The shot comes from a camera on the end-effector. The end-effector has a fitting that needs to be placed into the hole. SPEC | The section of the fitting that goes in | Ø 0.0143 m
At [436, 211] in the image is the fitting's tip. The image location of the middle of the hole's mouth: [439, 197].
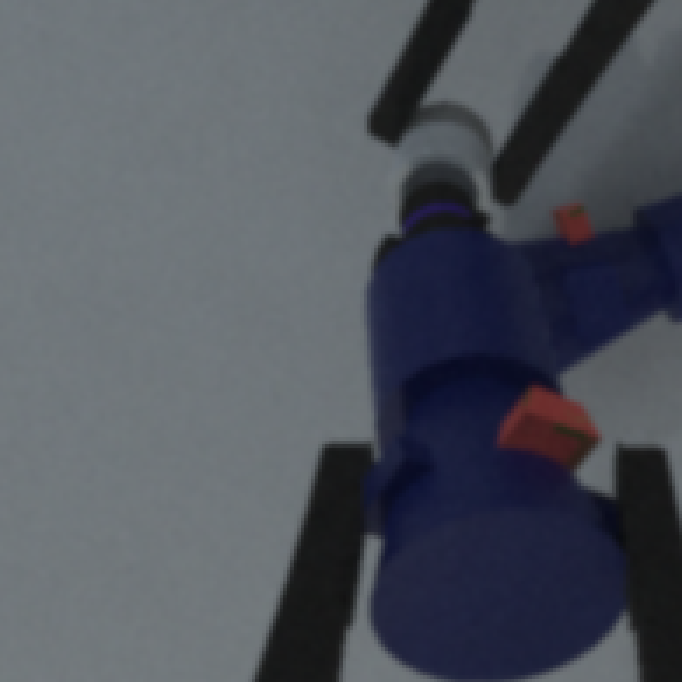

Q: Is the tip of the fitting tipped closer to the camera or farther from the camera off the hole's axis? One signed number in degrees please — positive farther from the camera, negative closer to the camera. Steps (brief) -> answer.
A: If it were straight, the fitting would be seen about 27° from end-on
It's seen about 34° from end-on
Its rear end leans 34 - 27 = 7° farther from the camera, so its tip points closer to the camera
So: -7
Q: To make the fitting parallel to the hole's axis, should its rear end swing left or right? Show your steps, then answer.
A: Tip at [436, 211]
50 mm back along its center line: [466, 389]
If it were straight, that would be at [420, 358]
The difference has a component of 49.0 px right
At about 6.45 px/mm, that's 49.0 / 6.45 = 7.6 mm
Its rear end leans asin(7.6 / 50) = 9° that way, so its tip points left
So: left
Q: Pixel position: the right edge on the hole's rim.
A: [478, 202]
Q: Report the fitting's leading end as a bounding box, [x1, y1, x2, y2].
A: [400, 180, 472, 241]
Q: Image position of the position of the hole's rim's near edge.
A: [443, 161]
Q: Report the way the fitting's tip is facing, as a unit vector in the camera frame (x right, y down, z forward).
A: [-0.13, -0.61, 0.78]
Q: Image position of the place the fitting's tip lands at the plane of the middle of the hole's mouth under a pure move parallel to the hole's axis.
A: [439, 189]
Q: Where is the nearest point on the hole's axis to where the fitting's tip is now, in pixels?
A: [436, 220]
